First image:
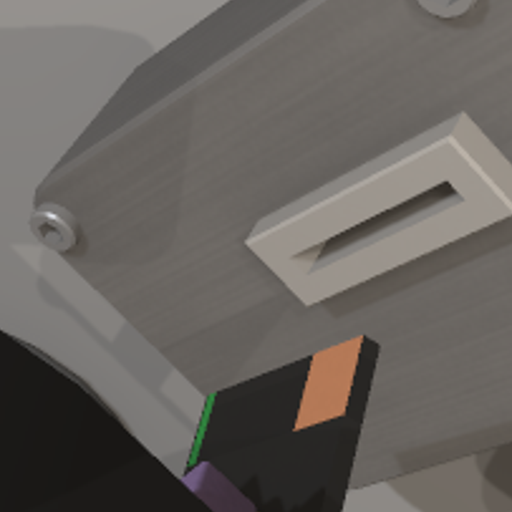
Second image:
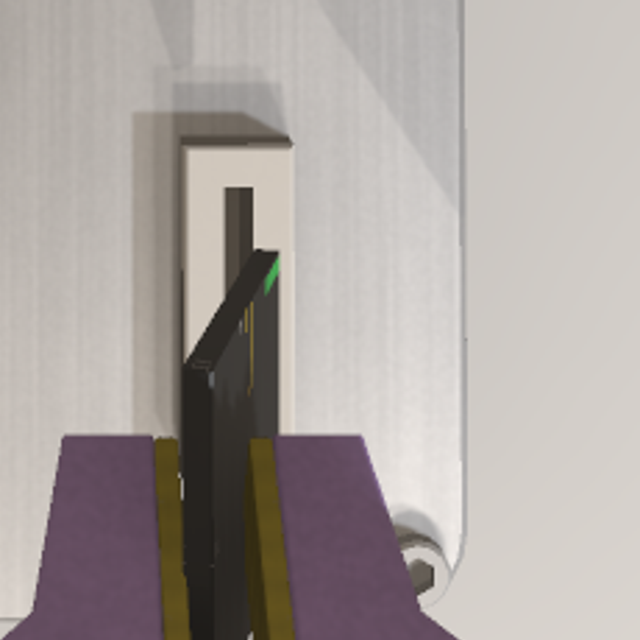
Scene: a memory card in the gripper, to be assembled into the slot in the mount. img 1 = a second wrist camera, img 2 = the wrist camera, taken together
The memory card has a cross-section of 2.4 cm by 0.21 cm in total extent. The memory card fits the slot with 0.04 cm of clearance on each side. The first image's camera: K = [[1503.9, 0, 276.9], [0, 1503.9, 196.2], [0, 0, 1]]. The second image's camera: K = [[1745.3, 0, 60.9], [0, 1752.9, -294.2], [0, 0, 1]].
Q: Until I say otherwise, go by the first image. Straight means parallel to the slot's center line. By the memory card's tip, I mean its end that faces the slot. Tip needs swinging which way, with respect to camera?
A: Away from the camera.
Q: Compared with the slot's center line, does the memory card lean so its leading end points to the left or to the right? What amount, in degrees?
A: Left, 13.4 degrees
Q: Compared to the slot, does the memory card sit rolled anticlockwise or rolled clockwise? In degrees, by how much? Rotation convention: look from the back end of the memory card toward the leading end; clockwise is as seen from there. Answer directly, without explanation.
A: 0.0 degrees
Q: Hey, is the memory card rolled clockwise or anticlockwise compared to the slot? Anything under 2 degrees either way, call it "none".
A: none
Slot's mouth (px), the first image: [372, 230]
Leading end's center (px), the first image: [289, 370]
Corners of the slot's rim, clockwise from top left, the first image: [289, 257], [446, 180], [465, 200], [306, 275]
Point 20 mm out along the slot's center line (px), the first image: [294, 366]
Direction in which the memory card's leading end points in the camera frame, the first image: [0.24, -0.80, 0.55]
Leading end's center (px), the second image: [267, 394]
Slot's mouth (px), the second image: [239, 317]
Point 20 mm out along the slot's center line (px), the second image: [264, 394]
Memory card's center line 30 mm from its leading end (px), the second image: [202, 542]
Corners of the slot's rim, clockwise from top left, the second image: [224, 187], [253, 187], [254, 449], [224, 449]
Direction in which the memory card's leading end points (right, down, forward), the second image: [0.26, 0.05, 0.96]
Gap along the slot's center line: 20.6 mm
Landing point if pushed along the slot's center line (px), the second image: [241, 316]
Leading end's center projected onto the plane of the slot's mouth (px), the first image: [370, 229]
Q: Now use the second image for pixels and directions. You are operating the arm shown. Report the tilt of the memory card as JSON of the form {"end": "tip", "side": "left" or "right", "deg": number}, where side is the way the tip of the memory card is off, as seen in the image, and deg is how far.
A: {"end": "tip", "side": "right", "deg": 14.1}
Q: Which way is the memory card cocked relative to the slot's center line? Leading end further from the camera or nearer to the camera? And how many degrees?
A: Further, 6.2 degrees
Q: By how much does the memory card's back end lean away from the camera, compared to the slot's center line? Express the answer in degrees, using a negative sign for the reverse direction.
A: -6.2
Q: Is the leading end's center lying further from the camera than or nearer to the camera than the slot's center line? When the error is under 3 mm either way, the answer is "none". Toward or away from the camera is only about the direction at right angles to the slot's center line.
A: none
